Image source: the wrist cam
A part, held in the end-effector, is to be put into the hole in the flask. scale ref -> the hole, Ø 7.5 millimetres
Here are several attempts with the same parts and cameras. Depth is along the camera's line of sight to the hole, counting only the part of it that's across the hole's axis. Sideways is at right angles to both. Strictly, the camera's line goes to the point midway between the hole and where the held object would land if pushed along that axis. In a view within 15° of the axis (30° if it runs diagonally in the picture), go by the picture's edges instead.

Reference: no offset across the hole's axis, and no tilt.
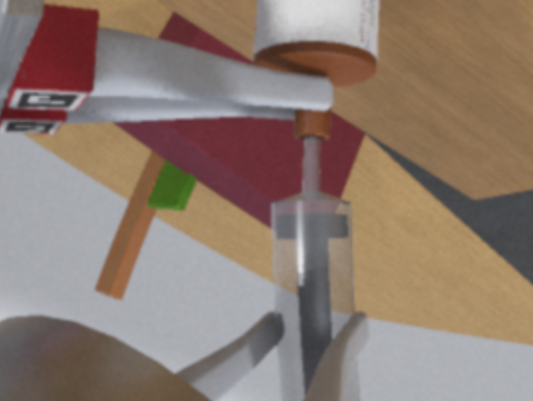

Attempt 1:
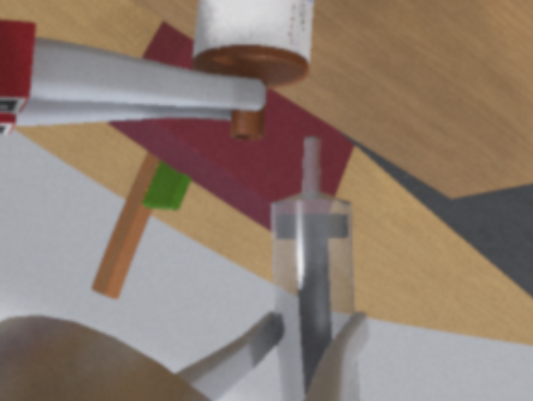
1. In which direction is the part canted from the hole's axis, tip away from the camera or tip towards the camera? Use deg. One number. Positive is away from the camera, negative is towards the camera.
0

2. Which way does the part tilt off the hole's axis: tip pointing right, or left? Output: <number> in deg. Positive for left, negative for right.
0

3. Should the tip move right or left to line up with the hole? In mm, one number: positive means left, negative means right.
19
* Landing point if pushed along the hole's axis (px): (312, 130)
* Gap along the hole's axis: 2 mm

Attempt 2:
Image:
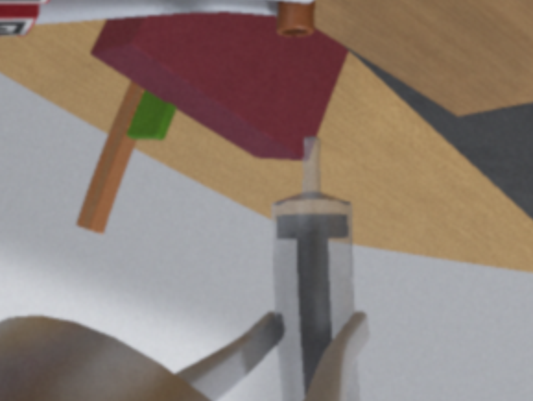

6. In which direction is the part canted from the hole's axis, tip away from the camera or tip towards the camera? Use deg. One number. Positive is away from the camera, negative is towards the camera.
6

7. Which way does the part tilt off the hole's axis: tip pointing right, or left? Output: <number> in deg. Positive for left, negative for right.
-2

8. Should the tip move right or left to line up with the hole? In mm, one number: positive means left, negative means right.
5

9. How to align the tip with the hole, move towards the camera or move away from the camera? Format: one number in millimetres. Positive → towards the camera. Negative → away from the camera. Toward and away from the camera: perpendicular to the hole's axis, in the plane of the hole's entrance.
10
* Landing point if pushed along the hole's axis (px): (312, 40)
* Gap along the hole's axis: 28 mm

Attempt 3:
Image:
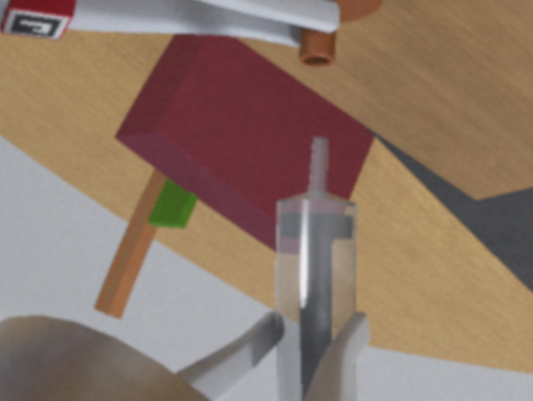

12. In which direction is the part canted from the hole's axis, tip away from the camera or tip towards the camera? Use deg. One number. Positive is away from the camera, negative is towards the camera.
-2

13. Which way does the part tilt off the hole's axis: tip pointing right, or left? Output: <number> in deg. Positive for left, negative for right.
-2

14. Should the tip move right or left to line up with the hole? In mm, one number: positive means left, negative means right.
2

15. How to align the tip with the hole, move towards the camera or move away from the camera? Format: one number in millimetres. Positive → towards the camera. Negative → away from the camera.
6
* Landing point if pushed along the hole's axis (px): (324, 69)
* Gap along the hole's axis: 20 mm

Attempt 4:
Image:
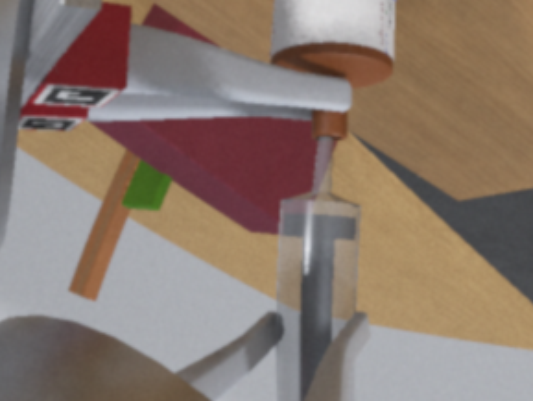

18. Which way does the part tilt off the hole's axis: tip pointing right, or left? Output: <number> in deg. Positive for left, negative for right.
-4

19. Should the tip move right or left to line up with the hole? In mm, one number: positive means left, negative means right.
-1
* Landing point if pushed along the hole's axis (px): (326, 137)
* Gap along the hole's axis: 0 mm

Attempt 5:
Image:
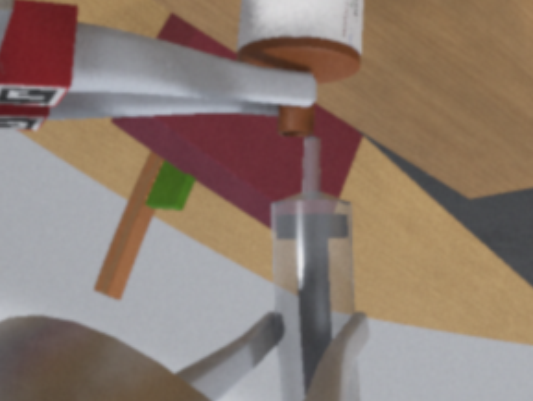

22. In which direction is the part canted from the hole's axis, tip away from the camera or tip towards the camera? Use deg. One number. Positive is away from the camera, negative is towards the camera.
0

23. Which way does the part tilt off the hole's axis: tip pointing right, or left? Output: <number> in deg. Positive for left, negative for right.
0

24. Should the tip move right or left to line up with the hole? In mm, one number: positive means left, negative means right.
5
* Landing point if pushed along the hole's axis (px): (312, 134)
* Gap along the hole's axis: 1 mm

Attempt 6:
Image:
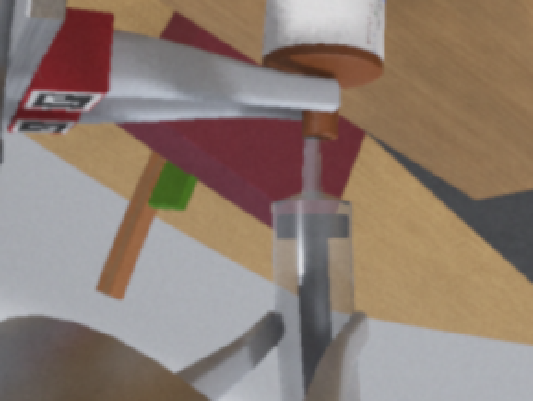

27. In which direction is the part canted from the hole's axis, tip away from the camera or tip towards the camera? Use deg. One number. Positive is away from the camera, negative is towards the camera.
0

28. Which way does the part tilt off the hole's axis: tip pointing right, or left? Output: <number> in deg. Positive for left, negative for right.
0

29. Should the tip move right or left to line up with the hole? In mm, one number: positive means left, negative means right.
-2
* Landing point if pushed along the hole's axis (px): (312, 136)
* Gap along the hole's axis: 1 mm

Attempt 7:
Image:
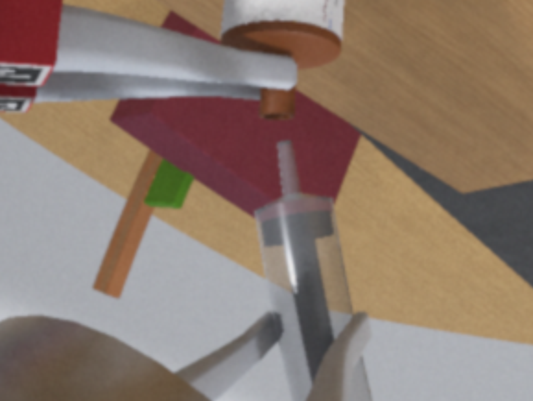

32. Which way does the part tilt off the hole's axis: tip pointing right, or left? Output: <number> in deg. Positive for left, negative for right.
9

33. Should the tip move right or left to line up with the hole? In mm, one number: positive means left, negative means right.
3
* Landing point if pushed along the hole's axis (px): (285, 117)
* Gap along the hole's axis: 7 mm
